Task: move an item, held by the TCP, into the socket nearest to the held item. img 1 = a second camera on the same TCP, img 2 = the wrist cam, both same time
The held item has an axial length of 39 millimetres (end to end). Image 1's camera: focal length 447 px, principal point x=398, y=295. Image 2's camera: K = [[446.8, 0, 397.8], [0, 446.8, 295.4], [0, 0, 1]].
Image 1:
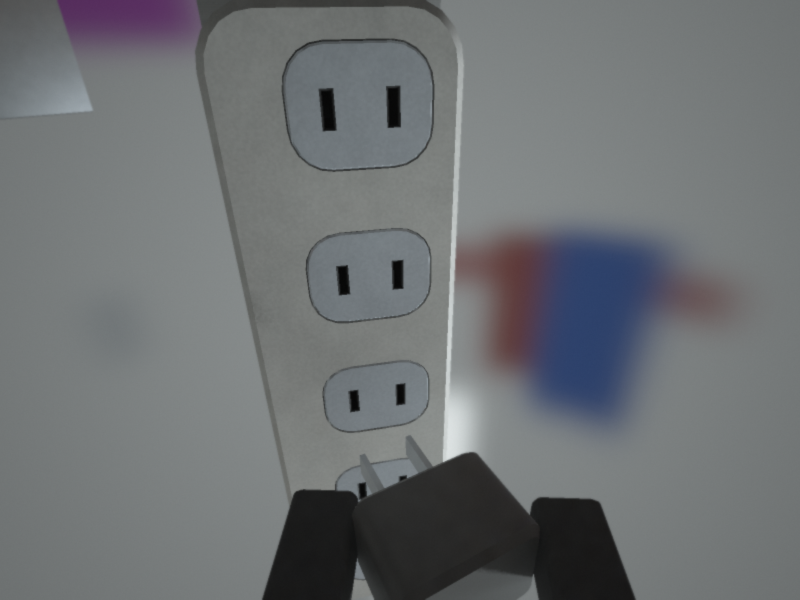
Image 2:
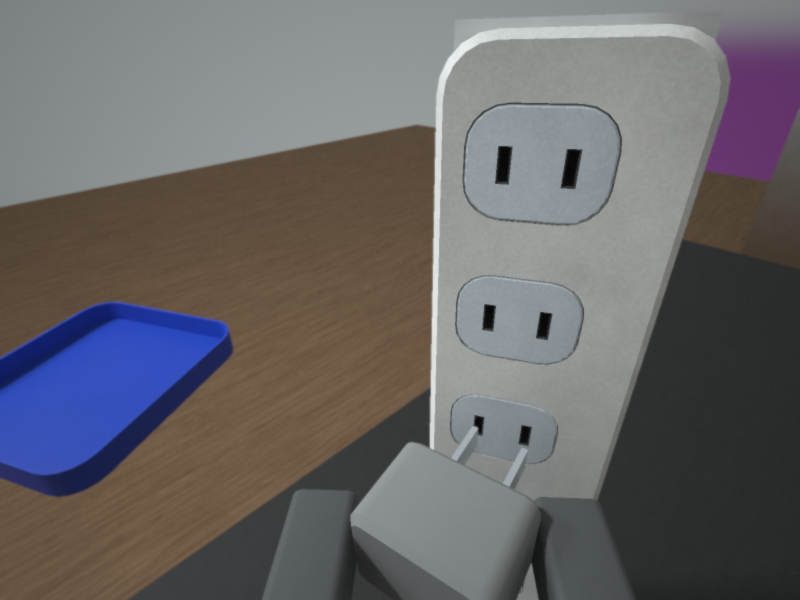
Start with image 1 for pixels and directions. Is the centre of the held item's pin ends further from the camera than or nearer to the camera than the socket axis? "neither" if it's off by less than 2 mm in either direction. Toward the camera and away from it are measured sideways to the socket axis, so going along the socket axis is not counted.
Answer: Further

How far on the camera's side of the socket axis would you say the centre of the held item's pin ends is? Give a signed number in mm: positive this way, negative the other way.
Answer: -7.6

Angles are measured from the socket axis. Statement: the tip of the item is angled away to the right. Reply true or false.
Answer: false

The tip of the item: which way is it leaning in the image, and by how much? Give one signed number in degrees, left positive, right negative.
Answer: 16°
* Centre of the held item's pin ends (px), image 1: x=385, y=452
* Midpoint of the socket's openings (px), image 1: x=377, y=397
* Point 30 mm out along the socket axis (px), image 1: x=398, y=492
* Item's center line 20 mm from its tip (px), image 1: x=424, y=515
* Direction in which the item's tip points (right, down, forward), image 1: [-0.45, -0.41, 0.80]
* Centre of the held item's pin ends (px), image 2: x=499, y=445
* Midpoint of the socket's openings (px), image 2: x=501, y=430
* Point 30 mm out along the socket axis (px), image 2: x=485, y=529
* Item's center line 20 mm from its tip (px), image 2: x=462, y=508
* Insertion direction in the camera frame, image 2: [0.30, -0.49, 0.82]
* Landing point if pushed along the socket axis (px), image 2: x=504, y=410
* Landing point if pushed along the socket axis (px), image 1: x=378, y=418
